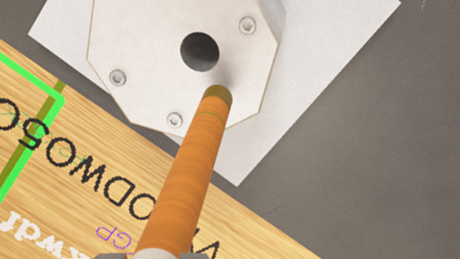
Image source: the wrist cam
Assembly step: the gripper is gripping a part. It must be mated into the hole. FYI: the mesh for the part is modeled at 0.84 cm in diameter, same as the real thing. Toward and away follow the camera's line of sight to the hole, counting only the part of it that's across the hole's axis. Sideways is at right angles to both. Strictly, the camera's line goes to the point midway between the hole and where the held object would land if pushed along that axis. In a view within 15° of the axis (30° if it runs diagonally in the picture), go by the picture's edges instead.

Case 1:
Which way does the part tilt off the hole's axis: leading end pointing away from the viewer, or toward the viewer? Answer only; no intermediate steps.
toward

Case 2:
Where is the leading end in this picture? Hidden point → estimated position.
(218, 97)

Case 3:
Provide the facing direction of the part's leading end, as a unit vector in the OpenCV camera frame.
[0.00, -0.53, 0.85]

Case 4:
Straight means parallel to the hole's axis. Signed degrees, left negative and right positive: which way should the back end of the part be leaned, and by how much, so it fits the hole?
-2°

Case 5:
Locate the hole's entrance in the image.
(199, 52)

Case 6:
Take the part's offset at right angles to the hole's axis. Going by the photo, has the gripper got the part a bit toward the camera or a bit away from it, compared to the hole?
A bit away from the camera, 6.0 mm.

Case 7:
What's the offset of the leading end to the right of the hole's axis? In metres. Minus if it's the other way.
+0.0106

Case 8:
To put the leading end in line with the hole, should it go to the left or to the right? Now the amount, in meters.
left, 0.0106 m

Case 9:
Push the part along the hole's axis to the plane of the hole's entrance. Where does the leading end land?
(221, 90)

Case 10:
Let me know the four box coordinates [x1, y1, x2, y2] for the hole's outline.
[179, 31, 219, 72]

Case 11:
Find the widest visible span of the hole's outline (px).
42 px

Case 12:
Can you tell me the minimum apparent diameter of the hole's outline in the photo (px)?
38 px

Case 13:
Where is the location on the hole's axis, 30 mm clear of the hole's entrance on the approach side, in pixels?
(176, 82)
